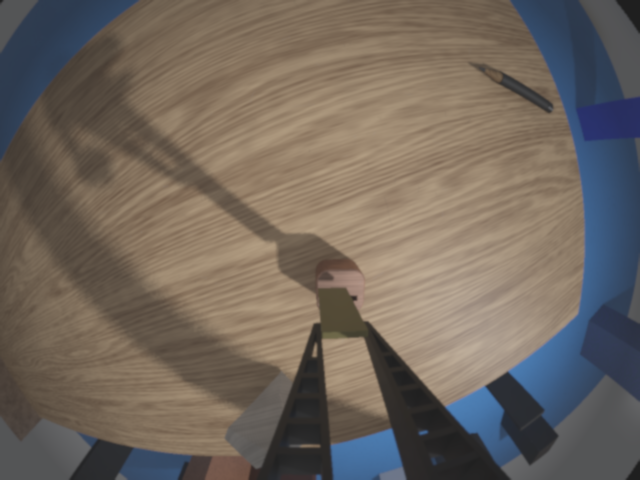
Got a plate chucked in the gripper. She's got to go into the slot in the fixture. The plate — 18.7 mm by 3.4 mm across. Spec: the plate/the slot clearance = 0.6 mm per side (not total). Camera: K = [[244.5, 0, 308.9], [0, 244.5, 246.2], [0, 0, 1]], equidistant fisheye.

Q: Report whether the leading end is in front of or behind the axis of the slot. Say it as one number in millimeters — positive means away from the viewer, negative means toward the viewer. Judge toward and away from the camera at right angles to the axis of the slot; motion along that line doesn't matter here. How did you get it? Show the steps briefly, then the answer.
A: Leading end at (332, 290), slot at (343, 298)
Gap along the axis ≈ 7.0 mm
Pushed straight in, it lands at (331, 286)
Its miss has a component of 15.3 px toward the viewer
Scale that way ≈ 1.31 px/mm
Offset = 15.3 / 1.31 = 11.7 mm
=> -11.7

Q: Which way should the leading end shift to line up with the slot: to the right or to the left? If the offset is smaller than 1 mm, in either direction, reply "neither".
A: Right

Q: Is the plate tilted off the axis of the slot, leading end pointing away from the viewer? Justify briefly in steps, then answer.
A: Leading end at (332, 290)
50 mm back along its center line: (340, 319)
If it were straight, that would be at (340, 329)
The difference has a component of 9.5 px toward the viewer
At about 1.8 px/mm, that's 9.5 / 1.8 = 5.3 mm
Its back end leans asin(5.3 / 50) = 6° that way, so its leading end points away from the viewer
=> Yes

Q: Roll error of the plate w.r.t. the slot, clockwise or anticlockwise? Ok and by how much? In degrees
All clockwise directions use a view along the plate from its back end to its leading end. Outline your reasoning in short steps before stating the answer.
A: Across its leading end, its midline runs from (317, 290) to (346, 289)
Matched to the slot, that would run from (317, 290) to (346, 289)
So it's rolled about 0°
=> 0°

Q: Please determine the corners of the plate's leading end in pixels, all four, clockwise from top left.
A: (317, 287), (346, 287), (346, 292), (317, 292)

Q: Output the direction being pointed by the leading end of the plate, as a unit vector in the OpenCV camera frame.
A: [0.01, -0.10, 1.00]

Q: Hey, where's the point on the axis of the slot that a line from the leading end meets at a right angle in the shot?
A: (344, 302)

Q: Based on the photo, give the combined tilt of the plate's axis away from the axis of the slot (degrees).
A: 6°
